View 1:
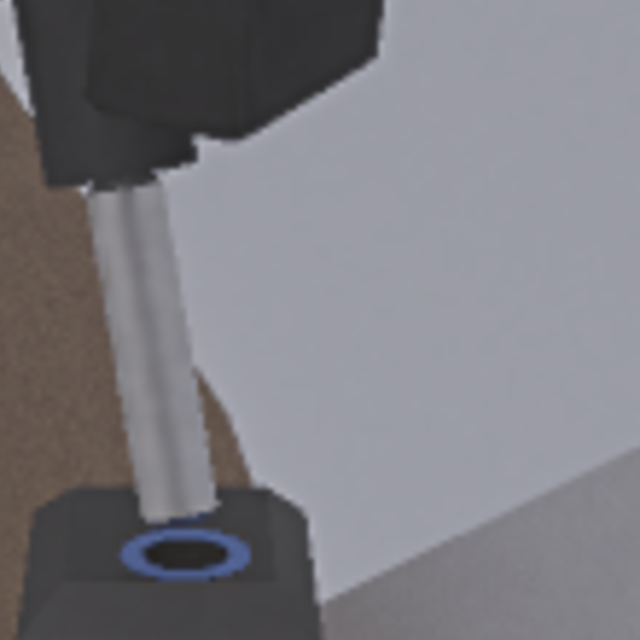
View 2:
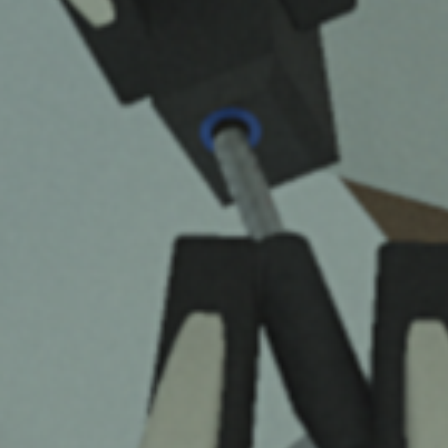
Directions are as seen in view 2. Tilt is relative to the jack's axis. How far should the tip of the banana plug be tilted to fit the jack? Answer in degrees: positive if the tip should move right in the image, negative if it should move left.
+13°
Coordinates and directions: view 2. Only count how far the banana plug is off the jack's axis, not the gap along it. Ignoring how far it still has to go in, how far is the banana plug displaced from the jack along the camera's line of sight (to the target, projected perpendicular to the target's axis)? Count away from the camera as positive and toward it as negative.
-1.1 mm
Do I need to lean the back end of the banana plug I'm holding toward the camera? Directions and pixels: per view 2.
Yes.
